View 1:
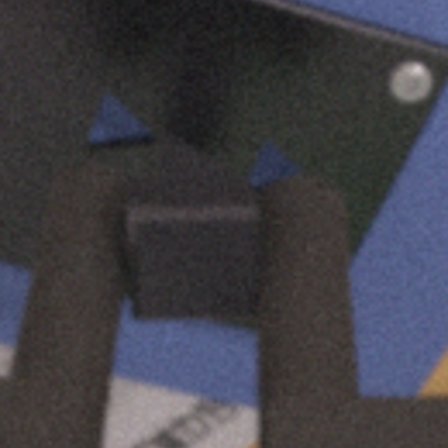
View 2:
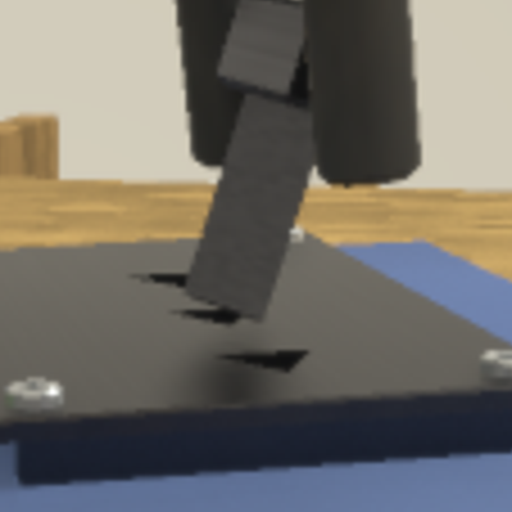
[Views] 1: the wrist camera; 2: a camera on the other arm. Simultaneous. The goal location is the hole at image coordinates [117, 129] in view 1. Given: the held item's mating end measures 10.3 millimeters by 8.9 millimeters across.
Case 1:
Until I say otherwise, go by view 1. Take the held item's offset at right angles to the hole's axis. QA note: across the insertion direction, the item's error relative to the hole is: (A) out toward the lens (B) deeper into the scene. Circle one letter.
B

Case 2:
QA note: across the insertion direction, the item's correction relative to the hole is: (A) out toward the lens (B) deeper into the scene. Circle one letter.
A

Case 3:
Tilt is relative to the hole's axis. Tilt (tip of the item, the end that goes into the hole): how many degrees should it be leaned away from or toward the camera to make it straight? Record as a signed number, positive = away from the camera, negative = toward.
-18°

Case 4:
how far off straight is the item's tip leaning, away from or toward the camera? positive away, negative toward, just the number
+18°

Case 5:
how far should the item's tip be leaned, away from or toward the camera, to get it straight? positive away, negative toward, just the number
-18°

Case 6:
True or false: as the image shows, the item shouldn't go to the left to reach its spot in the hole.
False

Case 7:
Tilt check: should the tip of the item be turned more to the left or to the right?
right

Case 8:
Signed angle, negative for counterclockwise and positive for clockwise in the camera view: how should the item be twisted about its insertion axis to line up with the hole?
18°

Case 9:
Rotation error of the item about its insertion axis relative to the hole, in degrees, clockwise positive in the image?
-18

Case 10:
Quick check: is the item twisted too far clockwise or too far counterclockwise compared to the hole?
counterclockwise
